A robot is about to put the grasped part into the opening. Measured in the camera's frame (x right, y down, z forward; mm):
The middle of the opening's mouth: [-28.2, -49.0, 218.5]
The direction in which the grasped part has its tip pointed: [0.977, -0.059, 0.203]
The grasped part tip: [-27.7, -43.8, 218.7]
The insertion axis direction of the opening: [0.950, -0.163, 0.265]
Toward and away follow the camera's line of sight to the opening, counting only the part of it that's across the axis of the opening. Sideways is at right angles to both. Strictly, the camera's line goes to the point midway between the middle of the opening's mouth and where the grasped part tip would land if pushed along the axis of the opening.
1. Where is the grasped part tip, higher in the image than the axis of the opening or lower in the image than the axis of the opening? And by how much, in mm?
Lower, 5.2 mm
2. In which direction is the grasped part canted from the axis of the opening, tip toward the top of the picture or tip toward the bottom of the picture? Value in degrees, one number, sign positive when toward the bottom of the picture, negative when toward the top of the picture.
+5
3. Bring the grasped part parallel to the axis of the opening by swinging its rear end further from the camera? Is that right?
No
